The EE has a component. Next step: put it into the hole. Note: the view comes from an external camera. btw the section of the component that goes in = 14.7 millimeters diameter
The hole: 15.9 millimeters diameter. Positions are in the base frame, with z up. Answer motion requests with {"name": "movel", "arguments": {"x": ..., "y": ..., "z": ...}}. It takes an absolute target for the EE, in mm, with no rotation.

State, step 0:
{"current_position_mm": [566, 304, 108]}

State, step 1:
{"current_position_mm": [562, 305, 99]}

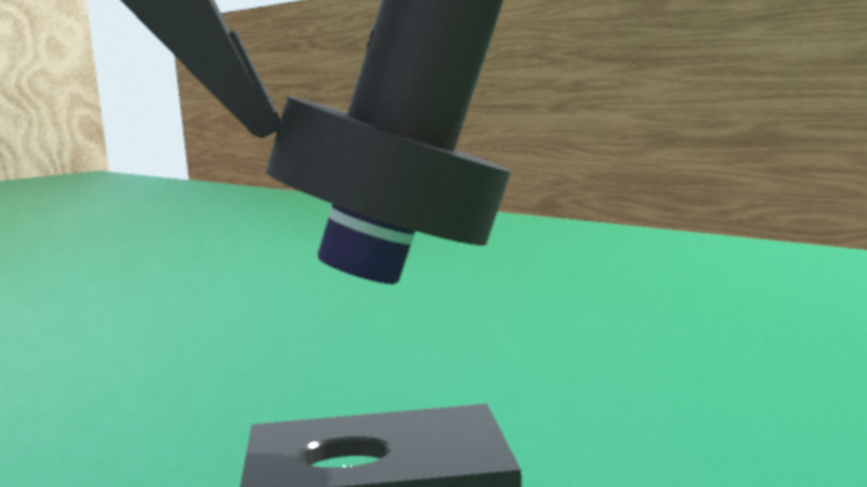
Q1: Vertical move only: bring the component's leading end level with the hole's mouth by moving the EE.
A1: {"name": "movel", "arguments": {"x": 562, "y": 305, "z": 67}}
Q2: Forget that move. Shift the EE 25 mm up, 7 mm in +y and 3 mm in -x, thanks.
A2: {"name": "movel", "arguments": {"x": 559, "y": 312, "z": 124}}
